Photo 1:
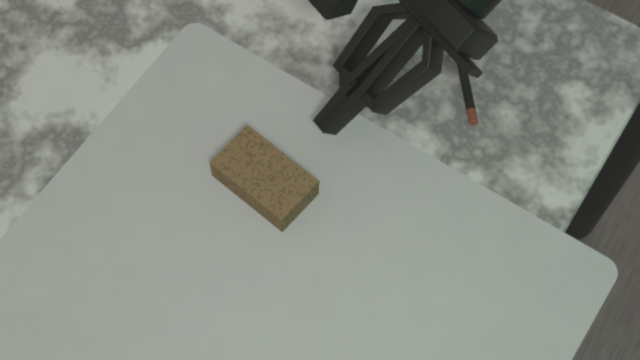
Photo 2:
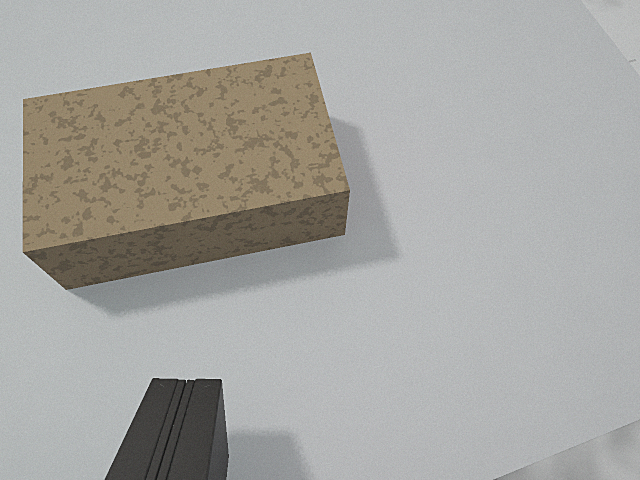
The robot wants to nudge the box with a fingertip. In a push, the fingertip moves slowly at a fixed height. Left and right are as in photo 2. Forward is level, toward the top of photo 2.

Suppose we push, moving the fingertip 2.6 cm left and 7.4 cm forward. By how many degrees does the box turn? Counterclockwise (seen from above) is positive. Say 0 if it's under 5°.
-48

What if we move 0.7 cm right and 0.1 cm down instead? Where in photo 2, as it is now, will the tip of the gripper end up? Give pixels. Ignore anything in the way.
[227, 420]
